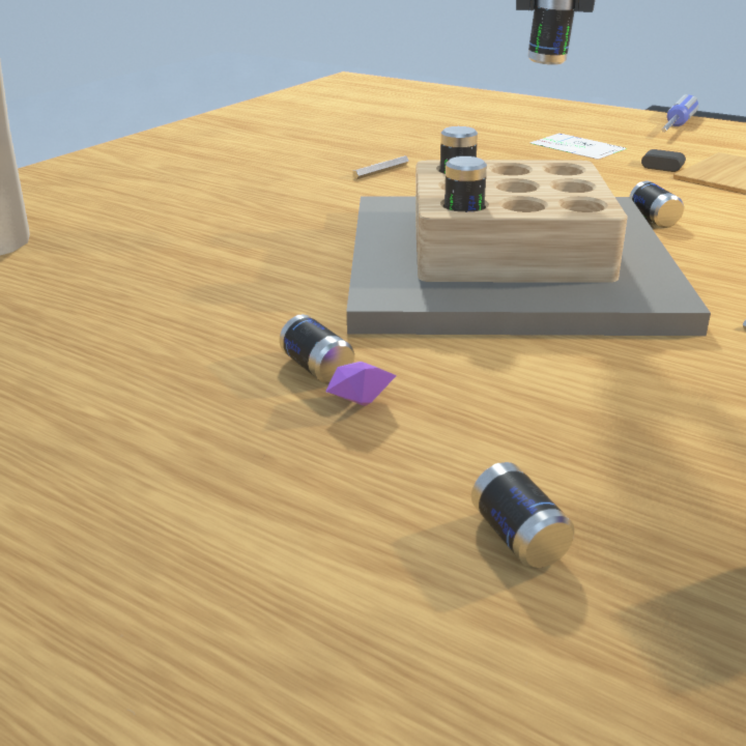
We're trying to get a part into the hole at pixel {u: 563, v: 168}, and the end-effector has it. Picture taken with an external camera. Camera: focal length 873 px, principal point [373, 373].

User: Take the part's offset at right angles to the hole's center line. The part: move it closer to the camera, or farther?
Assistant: Farther
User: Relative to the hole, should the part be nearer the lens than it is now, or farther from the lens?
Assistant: Farther
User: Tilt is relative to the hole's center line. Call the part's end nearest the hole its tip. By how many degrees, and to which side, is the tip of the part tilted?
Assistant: 3.9° to the left
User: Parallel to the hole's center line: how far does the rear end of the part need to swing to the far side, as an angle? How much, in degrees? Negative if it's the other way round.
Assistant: 1.9
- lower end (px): [546, 60]
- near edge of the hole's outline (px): [563, 174]
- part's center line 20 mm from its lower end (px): [551, 30]
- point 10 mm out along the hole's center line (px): [565, 155]
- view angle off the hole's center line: 73.4°
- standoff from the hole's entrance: 7.96 cm
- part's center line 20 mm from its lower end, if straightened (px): [549, 30]
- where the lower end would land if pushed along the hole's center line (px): [536, 171]
